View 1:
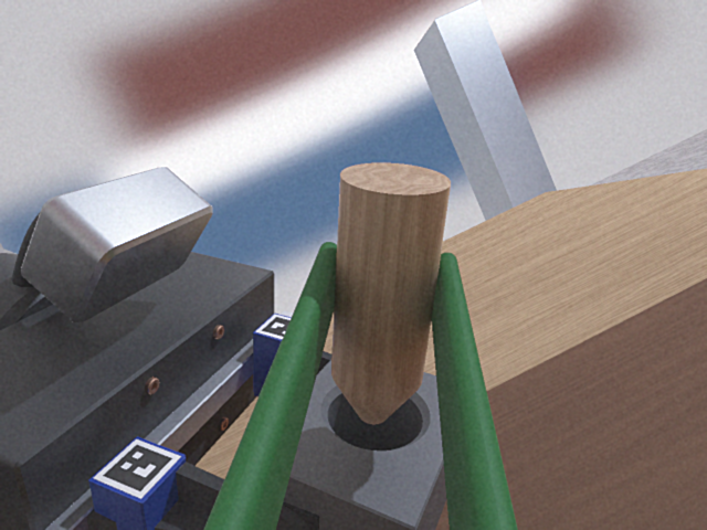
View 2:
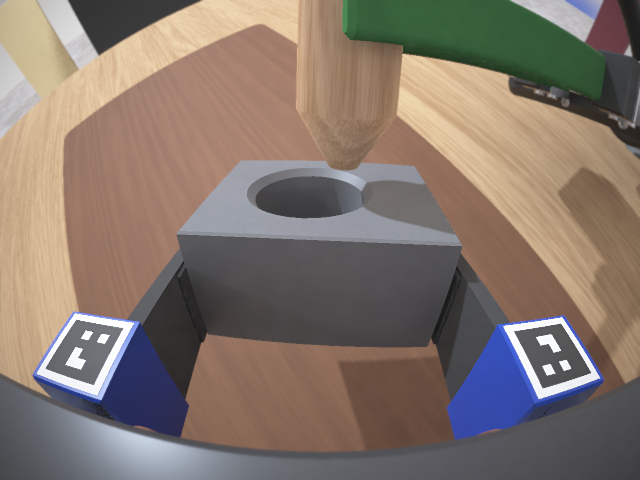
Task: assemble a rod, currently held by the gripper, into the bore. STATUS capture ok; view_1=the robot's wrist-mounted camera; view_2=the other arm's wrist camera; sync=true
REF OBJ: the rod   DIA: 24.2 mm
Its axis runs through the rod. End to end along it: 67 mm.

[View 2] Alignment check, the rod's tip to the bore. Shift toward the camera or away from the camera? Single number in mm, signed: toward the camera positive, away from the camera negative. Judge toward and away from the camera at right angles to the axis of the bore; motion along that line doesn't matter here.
1.9

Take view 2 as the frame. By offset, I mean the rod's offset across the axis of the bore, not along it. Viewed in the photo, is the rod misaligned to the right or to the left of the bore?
Right

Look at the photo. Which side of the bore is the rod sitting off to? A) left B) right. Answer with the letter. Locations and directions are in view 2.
B

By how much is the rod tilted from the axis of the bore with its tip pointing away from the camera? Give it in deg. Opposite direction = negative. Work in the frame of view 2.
-1

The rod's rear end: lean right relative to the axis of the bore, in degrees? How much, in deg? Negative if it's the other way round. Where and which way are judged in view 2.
1
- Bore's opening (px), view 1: (375, 410)
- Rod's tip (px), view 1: (372, 414)
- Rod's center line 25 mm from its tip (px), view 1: (380, 338)
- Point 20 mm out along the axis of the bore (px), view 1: (381, 353)
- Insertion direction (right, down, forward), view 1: [-0.06, 0.91, 0.41]
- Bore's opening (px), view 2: (309, 188)
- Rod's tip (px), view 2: (343, 165)
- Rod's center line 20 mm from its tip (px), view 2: (347, 87)
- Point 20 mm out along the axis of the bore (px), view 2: (309, 110)
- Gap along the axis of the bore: 5.7 mm
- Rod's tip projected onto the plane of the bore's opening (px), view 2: (342, 186)
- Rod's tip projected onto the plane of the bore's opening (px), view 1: (371, 430)

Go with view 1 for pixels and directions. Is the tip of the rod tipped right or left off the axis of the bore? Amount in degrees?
0°

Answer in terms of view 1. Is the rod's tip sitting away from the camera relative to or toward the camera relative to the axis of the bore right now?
Toward

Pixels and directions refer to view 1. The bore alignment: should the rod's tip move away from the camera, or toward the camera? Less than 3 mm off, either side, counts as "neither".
Away
